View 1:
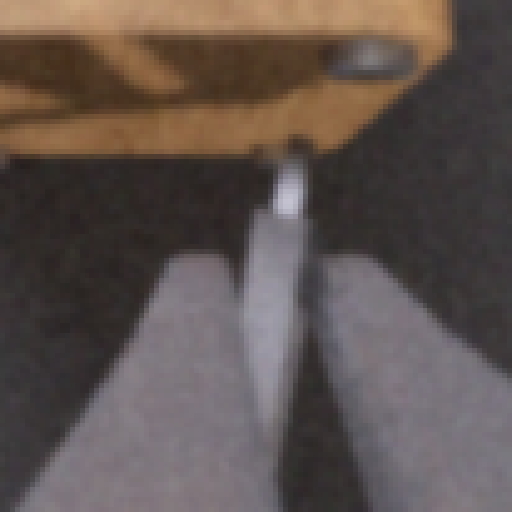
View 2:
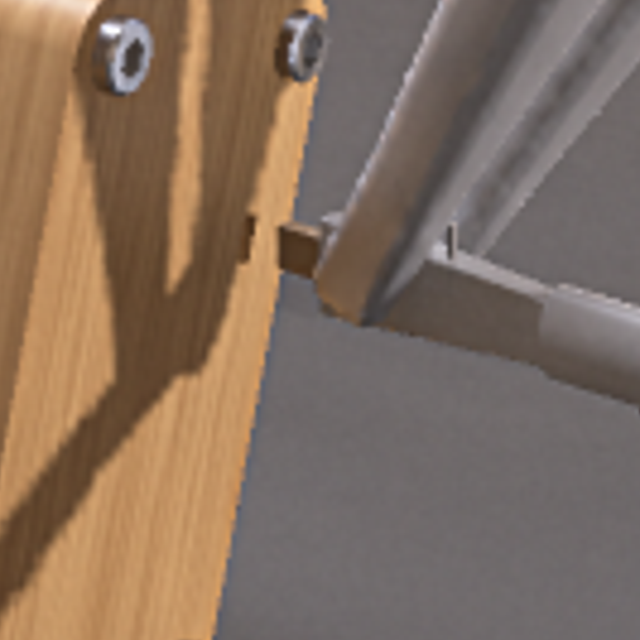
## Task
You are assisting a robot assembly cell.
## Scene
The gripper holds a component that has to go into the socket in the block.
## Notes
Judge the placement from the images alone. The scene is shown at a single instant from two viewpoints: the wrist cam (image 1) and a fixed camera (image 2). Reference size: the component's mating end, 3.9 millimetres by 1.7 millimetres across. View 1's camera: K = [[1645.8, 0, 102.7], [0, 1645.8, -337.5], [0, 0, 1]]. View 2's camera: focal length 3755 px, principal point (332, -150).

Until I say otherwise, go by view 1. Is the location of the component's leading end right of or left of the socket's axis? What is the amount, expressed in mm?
Left, 0.8 mm

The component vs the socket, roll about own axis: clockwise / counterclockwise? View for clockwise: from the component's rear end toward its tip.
Counterclockwise

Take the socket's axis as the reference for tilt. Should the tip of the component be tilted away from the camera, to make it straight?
No

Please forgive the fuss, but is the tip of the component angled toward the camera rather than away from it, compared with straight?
No

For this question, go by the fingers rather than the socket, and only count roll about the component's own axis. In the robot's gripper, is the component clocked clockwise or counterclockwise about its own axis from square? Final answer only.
Counterclockwise

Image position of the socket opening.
(312, 85)

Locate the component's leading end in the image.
(303, 139)

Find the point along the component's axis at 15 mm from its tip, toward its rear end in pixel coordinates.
(267, 352)

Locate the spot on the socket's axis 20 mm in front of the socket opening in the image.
(325, 372)

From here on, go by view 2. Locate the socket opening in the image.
(247, 239)

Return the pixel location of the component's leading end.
(283, 244)

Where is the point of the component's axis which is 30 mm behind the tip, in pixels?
(559, 332)

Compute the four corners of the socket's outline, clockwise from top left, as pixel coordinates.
(245, 215), (257, 213), (248, 263), (236, 264)

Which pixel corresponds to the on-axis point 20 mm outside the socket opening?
(452, 297)

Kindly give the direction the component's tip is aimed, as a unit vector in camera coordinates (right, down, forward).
[-0.74, -0.17, 0.65]

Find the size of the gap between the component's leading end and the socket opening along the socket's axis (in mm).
4.0 mm

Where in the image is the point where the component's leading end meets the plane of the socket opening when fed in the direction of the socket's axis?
(243, 232)

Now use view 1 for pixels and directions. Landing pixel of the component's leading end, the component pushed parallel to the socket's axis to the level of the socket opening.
(300, 84)
